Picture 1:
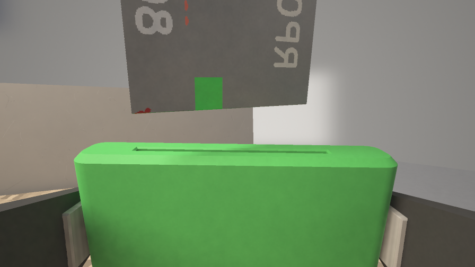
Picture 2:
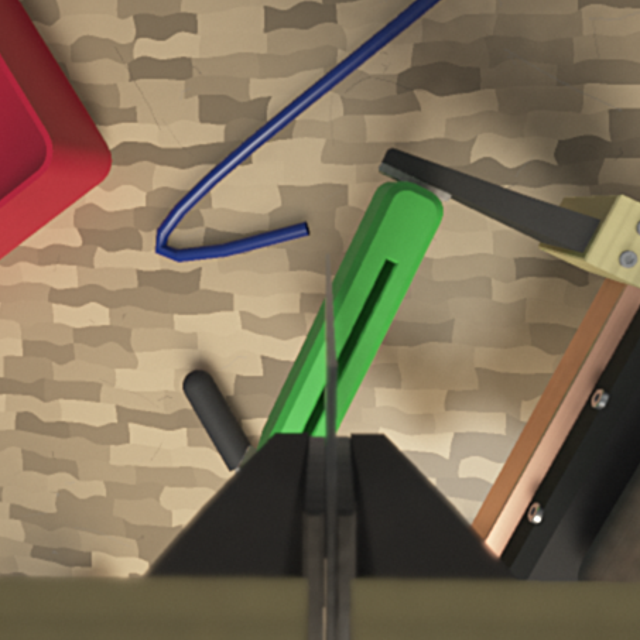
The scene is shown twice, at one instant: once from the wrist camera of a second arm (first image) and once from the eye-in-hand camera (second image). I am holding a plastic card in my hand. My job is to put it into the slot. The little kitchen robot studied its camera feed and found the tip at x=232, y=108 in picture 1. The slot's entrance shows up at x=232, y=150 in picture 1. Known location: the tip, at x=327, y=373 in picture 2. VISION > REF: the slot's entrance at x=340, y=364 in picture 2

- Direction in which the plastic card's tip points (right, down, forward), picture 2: [0.00, -0.16, 0.99]
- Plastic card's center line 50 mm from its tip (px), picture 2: x=328, y=473
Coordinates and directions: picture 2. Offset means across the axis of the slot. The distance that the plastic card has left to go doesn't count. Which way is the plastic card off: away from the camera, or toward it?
toward
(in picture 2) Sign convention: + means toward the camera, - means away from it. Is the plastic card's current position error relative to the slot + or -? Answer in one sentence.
The error is +.
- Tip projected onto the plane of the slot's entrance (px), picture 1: x=232, y=146
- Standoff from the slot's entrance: 11.7 mm
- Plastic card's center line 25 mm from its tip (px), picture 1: x=233, y=14
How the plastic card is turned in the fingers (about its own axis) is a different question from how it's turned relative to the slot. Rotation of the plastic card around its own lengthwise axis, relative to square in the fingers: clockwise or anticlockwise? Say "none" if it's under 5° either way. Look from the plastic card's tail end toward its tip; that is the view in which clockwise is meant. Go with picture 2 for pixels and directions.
none
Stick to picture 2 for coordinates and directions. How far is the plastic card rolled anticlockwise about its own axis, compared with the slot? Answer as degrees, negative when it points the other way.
25
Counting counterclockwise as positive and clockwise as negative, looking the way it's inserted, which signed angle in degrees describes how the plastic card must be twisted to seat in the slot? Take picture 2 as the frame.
-25°
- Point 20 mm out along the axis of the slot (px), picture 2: x=342, y=391
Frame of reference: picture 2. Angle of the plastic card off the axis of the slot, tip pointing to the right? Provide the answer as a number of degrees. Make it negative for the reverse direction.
0
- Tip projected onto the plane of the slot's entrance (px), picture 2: x=327, y=358
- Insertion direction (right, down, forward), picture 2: [0.01, -0.16, 0.99]
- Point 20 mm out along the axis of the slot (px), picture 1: x=232, y=79
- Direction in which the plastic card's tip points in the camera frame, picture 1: [-0.02, 0.96, 0.27]
